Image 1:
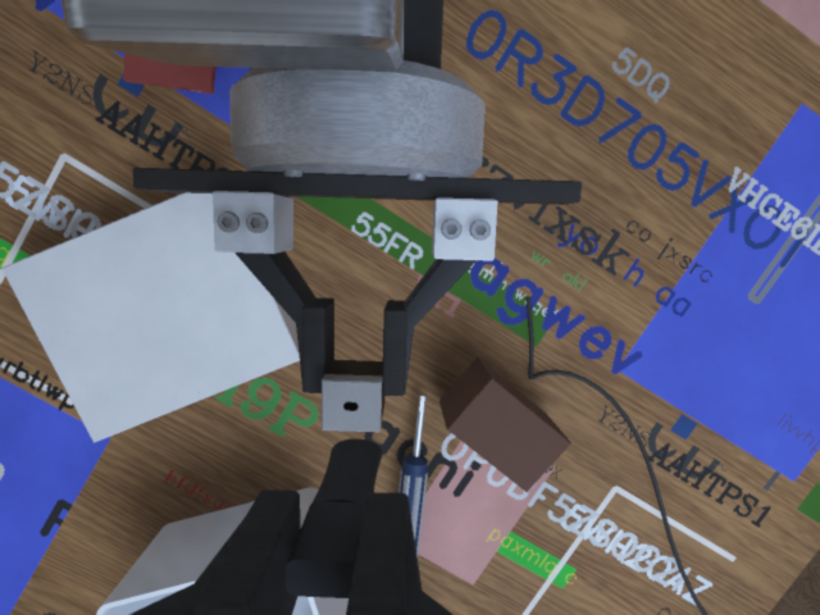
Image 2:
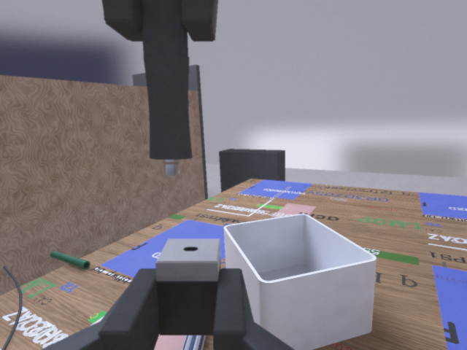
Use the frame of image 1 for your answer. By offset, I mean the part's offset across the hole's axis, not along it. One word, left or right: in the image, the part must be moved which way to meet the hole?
left
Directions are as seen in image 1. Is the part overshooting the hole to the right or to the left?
right
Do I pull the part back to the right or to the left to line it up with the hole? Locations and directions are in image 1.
left
